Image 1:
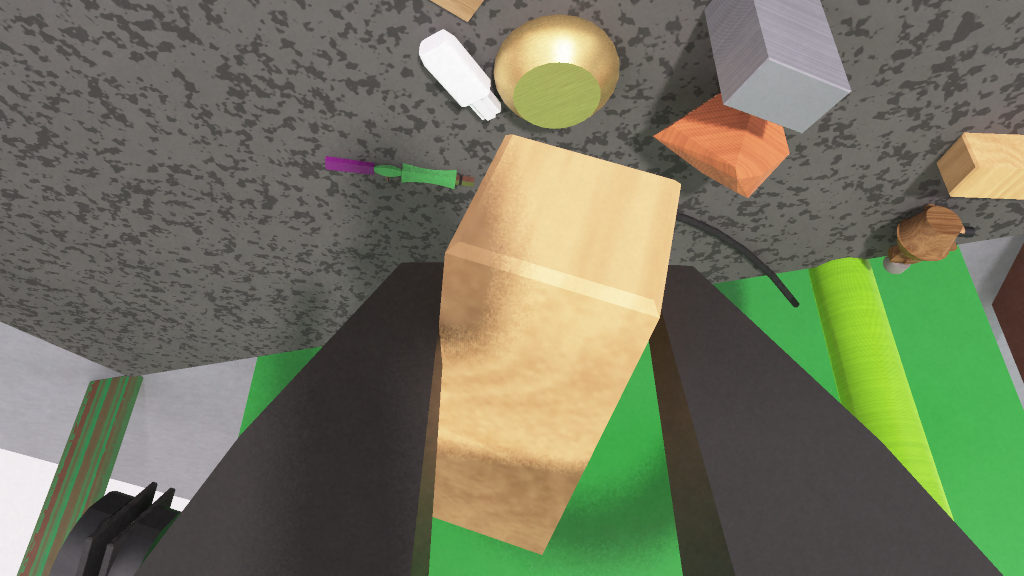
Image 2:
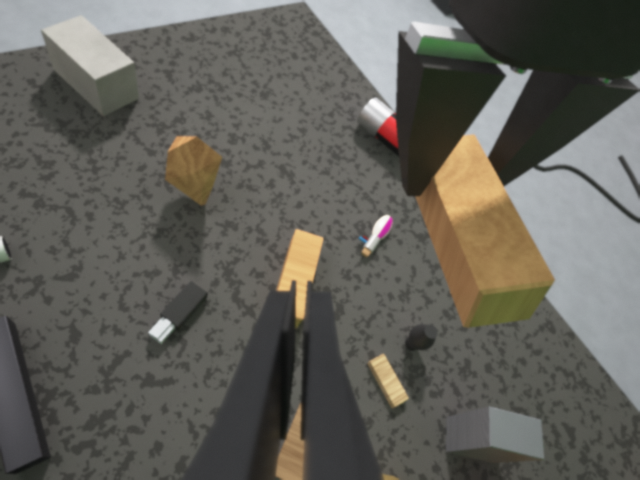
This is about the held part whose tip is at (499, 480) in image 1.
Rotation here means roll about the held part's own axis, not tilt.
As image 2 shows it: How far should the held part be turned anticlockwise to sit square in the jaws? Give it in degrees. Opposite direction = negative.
-16.2
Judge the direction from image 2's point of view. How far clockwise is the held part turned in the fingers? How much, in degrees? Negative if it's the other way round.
-16.2
